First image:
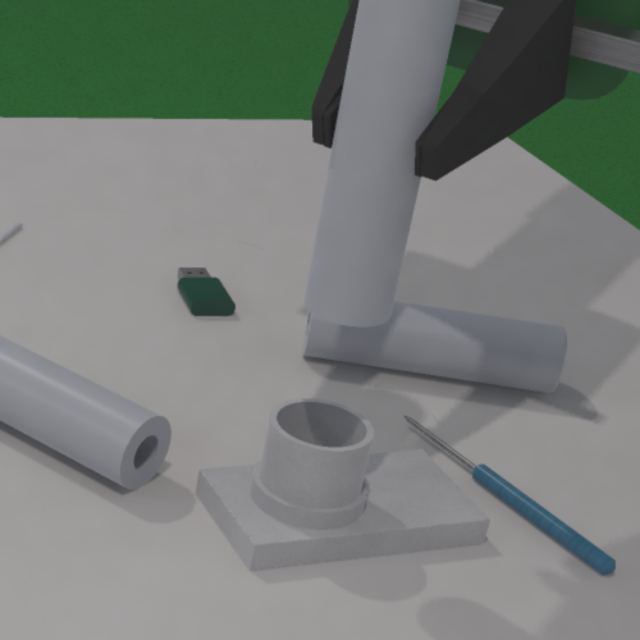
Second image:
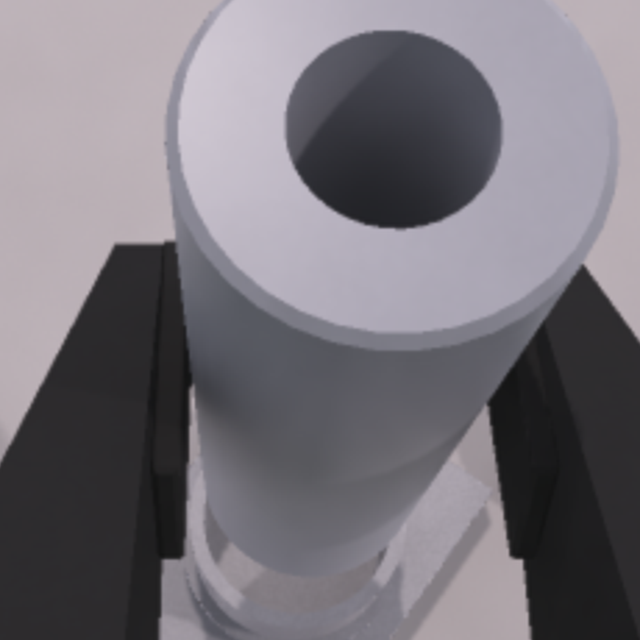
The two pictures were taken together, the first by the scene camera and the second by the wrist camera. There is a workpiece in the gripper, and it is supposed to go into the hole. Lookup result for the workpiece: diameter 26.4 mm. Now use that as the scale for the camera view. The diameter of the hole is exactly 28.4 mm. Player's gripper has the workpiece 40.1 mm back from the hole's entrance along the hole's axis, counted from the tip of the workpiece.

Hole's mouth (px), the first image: [321, 424]
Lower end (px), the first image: [347, 307]
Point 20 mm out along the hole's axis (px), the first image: [333, 367]
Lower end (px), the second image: [309, 469]
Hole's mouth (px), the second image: [297, 518]
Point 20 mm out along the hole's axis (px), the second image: [302, 493]
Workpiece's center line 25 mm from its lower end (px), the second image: [321, 422]
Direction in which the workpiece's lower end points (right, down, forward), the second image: [-0.01, 0.30, 0.96]
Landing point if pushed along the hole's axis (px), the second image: [298, 523]
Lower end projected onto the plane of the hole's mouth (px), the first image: [322, 423]
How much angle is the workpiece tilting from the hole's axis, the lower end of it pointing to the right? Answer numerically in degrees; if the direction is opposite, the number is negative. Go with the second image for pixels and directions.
0
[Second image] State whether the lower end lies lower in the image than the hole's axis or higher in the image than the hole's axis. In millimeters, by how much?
0.8 mm lower
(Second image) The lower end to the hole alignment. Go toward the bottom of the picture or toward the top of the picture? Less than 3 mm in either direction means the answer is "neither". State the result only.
neither
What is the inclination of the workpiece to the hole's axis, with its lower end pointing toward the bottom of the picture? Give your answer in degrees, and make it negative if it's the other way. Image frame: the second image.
0
